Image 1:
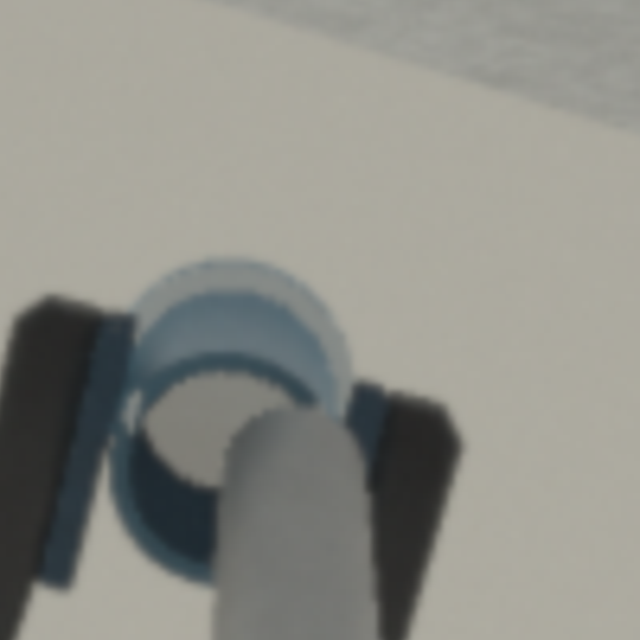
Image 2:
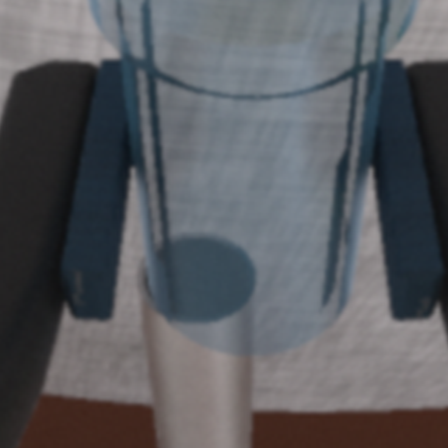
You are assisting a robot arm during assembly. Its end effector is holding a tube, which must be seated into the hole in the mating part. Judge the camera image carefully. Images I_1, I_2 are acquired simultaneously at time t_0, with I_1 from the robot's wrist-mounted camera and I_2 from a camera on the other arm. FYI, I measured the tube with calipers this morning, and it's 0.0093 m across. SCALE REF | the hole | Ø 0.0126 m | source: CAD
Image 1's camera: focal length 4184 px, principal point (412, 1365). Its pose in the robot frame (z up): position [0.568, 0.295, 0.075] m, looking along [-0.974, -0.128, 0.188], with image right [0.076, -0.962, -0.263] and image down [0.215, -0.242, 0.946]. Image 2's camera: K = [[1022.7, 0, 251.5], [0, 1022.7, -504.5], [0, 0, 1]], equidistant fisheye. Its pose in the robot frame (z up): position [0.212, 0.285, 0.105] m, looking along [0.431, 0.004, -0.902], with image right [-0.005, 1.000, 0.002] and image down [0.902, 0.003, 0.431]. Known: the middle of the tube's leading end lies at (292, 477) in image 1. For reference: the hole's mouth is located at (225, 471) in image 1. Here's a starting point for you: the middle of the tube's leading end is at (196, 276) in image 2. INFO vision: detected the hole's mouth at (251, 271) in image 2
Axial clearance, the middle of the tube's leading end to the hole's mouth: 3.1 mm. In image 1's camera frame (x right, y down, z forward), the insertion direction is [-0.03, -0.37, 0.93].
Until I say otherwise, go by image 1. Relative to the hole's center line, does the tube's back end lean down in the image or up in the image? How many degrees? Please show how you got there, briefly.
Tip at (292, 477)
30 mm back along its center line: (294, 587)
If it were straight, that would be at (295, 566)
The difference has a component of 21.2 px down in the image
At about 17.32 px/mm, that's 21.2 / 17.32 = 1.2 mm
Its back end leans asin(1.2 / 30) = 2° that way, so its tip points up in the image
So: down, 2°
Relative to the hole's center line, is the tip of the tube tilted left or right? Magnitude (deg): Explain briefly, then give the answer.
Tip at (292, 477)
30 mm back along its center line: (294, 587)
If it were straight, that would be at (295, 566)
The difference has a component of 1.4 px left
At about 17.34 px/mm, that's 1.4 / 17.34 = 0.1 mm
Its back end leans asin(0.1 / 30) = 0° that way
So: 0°
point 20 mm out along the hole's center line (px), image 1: (221, 526)
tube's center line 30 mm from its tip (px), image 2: (203, 422)
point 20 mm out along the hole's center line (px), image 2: (250, 374)
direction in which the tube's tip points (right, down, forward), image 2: [0.01, -0.97, -0.24]
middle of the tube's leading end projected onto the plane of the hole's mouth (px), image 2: (195, 258)
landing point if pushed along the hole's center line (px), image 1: (292, 469)
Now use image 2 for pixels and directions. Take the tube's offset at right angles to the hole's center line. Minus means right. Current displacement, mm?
4.1 mm
